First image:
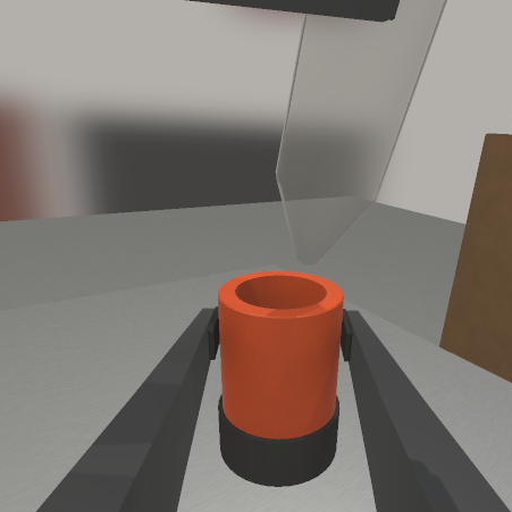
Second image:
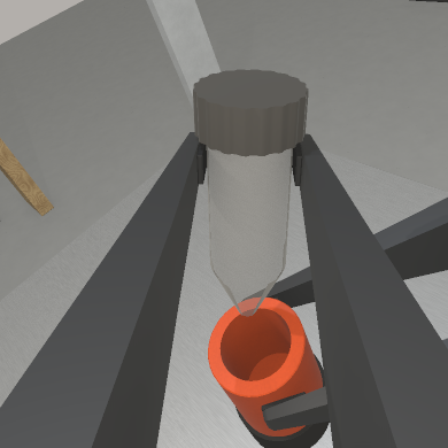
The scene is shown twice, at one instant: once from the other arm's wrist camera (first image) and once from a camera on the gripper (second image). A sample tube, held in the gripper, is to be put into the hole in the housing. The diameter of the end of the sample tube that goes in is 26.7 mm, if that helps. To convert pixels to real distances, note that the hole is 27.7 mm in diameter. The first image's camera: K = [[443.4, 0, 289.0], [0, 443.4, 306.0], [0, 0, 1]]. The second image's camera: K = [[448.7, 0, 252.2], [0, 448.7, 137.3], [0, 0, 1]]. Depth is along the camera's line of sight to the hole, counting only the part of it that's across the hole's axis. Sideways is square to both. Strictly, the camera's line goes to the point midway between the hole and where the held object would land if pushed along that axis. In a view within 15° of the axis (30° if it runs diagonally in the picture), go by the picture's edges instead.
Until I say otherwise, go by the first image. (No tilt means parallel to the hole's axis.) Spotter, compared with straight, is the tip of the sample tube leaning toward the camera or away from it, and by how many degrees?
Away from the camera, 18°
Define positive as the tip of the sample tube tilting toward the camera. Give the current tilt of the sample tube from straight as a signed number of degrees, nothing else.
-18
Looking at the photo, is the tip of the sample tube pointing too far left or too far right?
It's pointing too far left.
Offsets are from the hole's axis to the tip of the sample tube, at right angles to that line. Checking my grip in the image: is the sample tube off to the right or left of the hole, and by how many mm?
Right, 7 mm
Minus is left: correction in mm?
-7 mm
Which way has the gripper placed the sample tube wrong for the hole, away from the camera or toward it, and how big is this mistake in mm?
Toward the camera, 1 mm.
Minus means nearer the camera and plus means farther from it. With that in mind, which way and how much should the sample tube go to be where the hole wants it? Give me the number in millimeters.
+1 mm
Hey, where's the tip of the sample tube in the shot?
(306, 257)
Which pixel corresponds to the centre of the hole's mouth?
(281, 290)
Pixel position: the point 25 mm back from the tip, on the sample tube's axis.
(328, 178)
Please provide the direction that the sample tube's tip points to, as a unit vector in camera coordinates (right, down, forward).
[-0.19, 0.73, 0.65]
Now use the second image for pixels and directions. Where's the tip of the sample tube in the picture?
(247, 309)
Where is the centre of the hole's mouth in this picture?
(255, 342)
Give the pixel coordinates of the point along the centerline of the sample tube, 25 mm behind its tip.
(248, 257)
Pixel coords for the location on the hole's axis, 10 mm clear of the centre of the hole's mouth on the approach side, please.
(248, 329)
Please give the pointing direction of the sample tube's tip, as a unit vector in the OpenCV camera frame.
[-0.02, 0.90, 0.44]
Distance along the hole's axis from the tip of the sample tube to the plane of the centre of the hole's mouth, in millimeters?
11 mm
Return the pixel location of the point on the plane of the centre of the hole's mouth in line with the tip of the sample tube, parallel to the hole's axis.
(254, 323)
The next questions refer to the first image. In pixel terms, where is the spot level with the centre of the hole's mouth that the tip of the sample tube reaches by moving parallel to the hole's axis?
(305, 292)
